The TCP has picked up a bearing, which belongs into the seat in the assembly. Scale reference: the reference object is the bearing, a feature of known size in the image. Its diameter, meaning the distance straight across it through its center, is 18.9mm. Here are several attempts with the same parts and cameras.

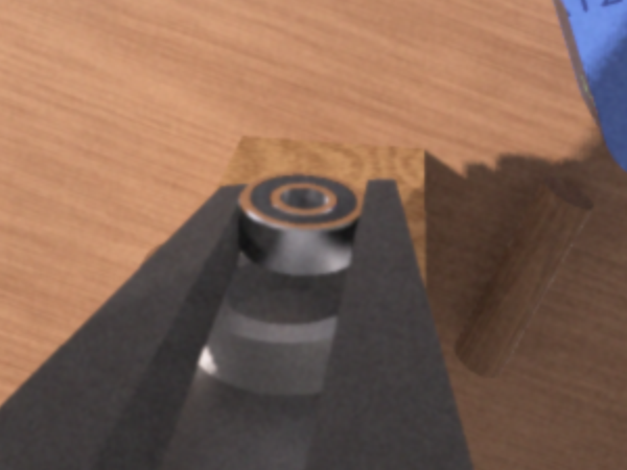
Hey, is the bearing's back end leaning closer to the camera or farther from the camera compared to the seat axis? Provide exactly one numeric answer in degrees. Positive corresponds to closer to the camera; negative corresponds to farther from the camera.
0
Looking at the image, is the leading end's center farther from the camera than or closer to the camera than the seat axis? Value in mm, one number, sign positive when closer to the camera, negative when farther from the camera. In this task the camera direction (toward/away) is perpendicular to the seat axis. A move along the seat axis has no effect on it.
-3.3
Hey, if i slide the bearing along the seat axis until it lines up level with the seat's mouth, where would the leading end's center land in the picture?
[299, 270]

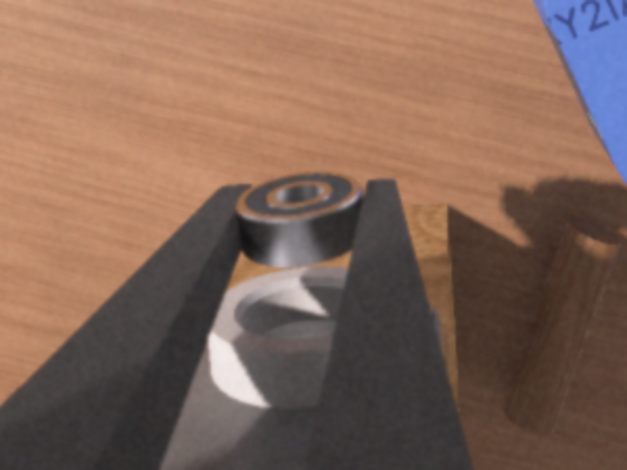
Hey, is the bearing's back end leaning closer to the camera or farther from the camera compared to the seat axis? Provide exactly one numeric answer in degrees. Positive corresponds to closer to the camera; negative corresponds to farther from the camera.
3
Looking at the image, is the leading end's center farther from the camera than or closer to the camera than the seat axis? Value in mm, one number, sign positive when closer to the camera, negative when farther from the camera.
2.3
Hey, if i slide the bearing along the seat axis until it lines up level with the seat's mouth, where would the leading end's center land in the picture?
[309, 311]

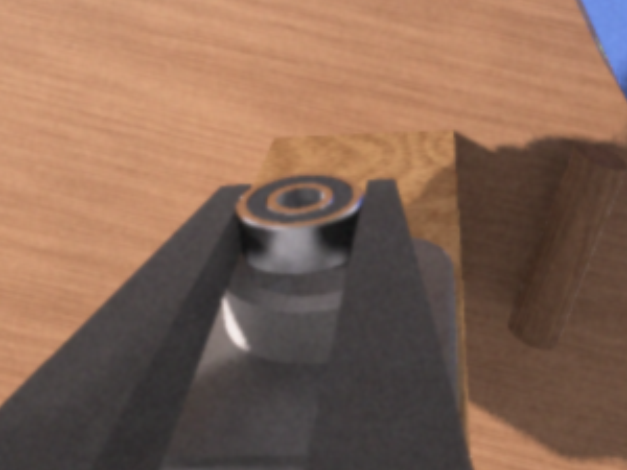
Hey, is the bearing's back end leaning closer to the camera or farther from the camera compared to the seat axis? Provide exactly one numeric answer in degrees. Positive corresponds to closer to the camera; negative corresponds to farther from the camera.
0
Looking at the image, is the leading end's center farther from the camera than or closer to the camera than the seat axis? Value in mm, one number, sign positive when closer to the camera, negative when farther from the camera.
0.8
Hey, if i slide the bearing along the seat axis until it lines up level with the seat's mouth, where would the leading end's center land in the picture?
[306, 261]

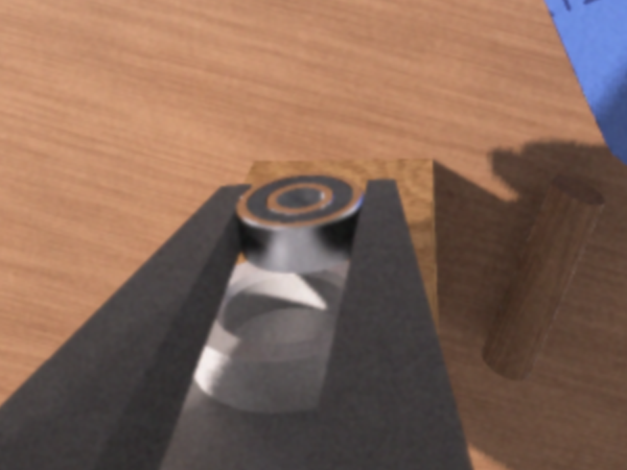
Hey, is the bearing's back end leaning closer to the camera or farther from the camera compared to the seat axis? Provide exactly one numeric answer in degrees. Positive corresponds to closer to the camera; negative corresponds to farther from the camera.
0
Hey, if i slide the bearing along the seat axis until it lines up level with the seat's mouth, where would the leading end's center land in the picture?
[307, 299]

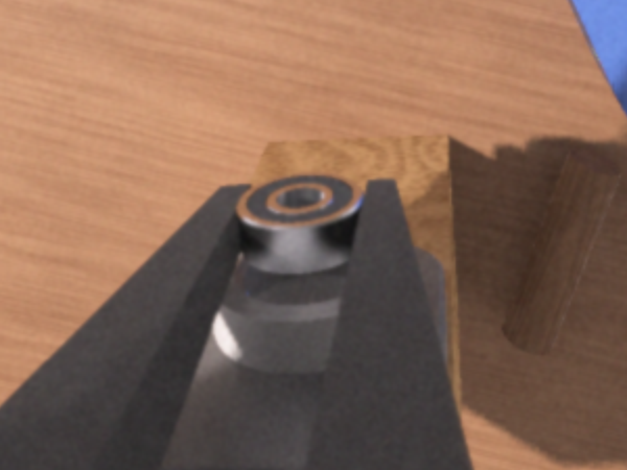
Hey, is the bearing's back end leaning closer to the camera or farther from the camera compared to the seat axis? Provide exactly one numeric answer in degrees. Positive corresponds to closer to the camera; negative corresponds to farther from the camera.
0
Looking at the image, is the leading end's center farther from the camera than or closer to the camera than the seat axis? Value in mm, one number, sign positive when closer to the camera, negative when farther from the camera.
0.0
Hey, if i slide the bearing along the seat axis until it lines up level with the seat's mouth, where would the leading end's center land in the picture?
[306, 265]

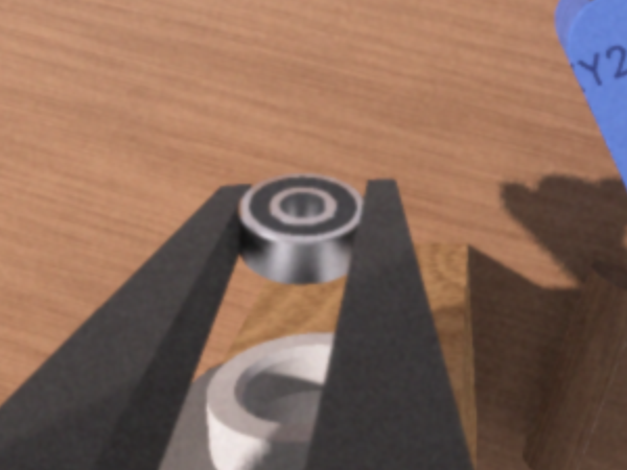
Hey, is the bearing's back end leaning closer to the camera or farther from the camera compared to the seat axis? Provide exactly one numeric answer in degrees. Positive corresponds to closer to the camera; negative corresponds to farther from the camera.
13
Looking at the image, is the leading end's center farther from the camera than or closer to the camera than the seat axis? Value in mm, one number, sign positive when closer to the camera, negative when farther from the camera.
-4.8
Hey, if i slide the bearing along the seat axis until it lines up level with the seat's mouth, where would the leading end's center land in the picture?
[310, 364]

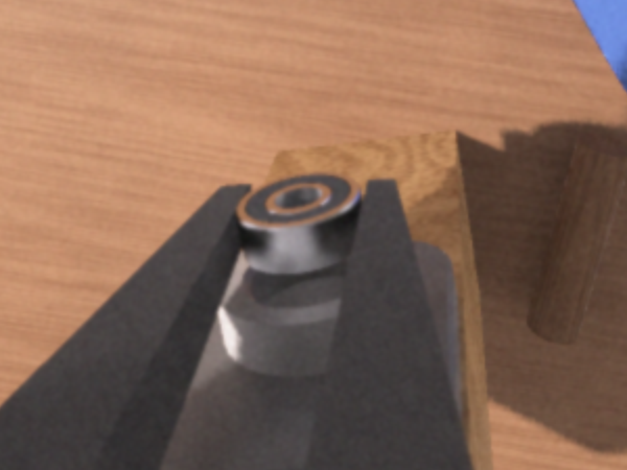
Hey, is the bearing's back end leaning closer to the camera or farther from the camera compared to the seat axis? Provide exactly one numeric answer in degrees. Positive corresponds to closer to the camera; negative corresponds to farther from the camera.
0
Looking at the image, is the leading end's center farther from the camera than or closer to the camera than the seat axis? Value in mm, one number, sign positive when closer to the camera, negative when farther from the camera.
-0.1
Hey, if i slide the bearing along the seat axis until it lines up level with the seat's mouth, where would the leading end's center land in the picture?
[311, 267]
